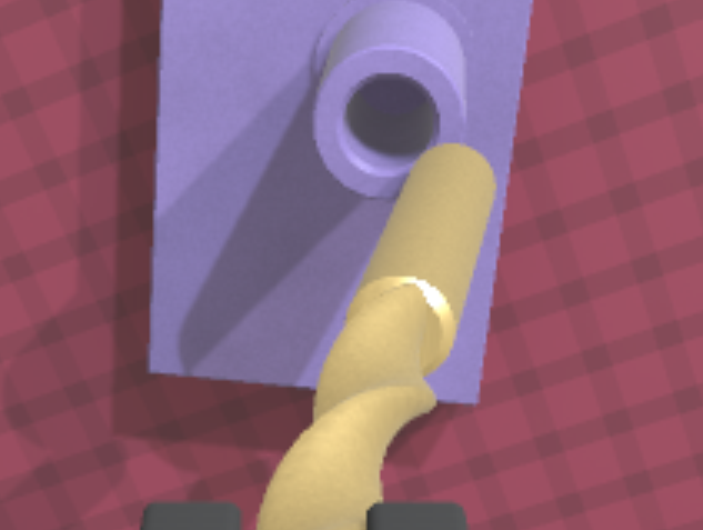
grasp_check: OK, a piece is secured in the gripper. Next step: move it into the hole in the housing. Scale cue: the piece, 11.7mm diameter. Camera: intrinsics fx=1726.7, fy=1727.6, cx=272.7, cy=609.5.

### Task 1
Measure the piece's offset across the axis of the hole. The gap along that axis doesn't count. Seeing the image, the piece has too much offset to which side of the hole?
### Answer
The right

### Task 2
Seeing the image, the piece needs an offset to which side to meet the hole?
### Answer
The left

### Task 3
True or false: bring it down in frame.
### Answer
False

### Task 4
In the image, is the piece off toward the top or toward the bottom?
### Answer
Bottom

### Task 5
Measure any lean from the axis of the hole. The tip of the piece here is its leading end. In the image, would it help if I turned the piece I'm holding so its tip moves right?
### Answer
No
